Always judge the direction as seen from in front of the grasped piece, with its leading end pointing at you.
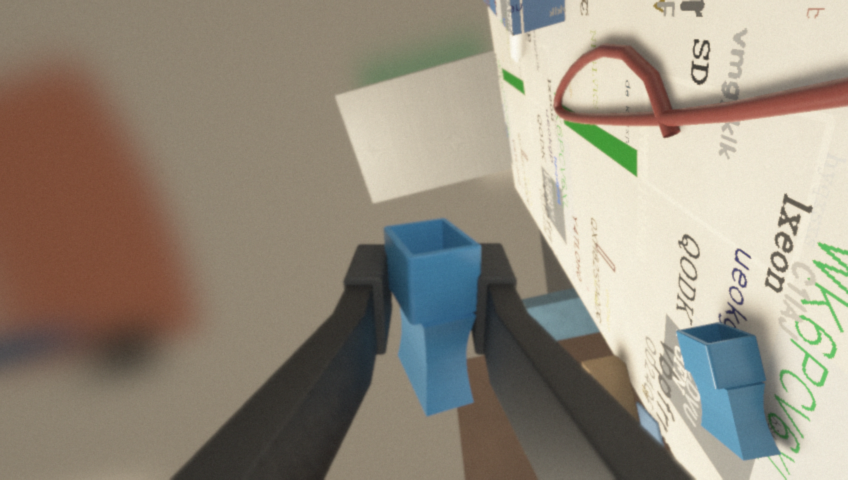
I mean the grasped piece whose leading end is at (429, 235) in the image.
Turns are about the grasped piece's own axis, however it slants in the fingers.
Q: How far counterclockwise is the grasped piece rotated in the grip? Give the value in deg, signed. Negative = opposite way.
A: 20
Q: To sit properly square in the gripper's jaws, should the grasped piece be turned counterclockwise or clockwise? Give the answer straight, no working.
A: clockwise
